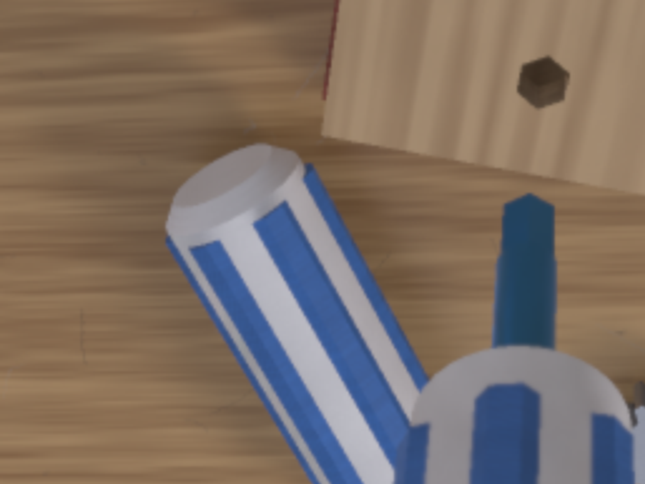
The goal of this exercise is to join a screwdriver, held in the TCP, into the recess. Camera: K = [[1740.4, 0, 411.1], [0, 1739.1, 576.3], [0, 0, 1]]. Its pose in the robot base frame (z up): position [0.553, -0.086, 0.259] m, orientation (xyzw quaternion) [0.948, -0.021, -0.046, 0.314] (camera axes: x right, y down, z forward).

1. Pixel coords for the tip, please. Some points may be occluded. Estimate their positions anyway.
(528, 215)

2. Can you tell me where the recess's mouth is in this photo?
(543, 82)

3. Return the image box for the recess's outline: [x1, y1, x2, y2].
[516, 56, 569, 108]

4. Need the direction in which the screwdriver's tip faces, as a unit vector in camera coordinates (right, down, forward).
[0.07, -0.74, 0.67]

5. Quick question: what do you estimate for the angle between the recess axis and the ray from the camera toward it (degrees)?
20.9

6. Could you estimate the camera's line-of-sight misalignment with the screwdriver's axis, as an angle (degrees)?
35.8

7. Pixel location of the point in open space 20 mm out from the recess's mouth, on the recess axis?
(540, 139)

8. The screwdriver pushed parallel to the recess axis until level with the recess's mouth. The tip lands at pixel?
(535, 81)

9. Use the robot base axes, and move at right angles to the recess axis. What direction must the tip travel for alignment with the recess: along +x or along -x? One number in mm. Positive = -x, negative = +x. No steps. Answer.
-1.1

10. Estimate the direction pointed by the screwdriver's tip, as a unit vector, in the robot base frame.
[0.01, 0.19, -0.98]

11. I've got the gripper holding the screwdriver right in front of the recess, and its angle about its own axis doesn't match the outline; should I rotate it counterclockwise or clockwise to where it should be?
Rotate it 8.8° clockwise.

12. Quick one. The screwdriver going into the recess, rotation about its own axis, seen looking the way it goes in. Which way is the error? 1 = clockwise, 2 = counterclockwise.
2

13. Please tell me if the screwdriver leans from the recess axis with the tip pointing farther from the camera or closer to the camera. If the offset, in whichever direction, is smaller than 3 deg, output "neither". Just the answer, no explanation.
closer

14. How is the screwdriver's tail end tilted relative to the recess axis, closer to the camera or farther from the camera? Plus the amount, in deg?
10.8 deg farther

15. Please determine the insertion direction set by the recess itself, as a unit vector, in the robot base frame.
[0.00, 0.00, -1.00]

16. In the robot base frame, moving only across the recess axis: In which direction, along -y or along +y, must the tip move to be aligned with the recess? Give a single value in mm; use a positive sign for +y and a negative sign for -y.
-0.3

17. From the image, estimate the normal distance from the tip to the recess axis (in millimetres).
1.2
